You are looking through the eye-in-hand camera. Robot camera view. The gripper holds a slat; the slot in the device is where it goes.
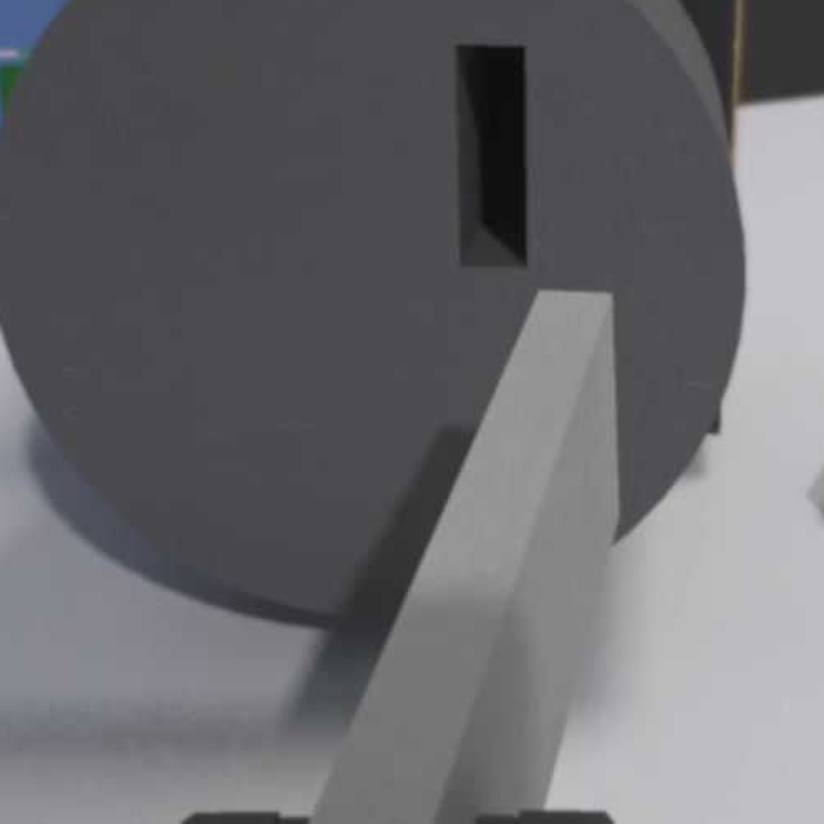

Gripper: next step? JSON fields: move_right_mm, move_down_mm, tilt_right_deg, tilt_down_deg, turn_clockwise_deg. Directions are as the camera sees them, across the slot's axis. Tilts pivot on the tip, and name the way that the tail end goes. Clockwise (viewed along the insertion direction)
{"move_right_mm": -10.1, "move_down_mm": -13.6, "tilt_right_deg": 6, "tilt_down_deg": -10, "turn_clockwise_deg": 1}
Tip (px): (581, 406)
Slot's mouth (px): (492, 159)
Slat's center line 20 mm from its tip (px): (532, 553)
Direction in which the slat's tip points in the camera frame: [0.15, -0.49, 0.86]
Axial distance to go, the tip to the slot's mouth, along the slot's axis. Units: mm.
Unclear when looking along the axis: probably 27 to 42 mm. A side view would settle it.
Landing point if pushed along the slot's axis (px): (598, 297)
